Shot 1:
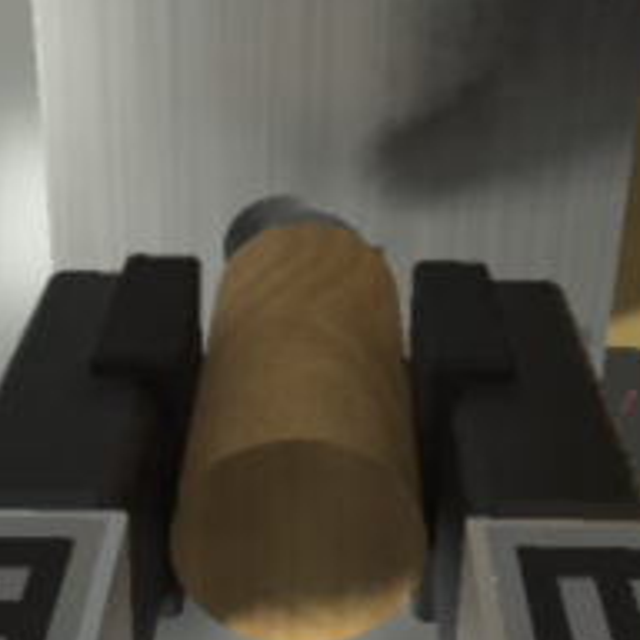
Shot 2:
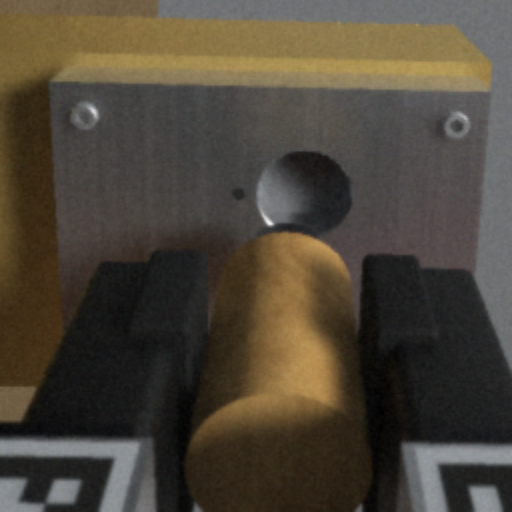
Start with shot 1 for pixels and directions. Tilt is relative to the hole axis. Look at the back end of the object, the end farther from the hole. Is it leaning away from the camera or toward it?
Toward it
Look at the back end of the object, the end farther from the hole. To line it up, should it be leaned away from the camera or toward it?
Away
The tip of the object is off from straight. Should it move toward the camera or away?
toward
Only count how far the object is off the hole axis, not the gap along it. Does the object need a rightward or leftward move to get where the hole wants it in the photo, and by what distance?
Leftward, 3 mm
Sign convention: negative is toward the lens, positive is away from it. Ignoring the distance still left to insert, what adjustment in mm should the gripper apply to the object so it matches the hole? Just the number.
6
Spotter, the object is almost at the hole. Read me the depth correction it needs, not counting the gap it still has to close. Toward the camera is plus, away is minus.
-6 mm
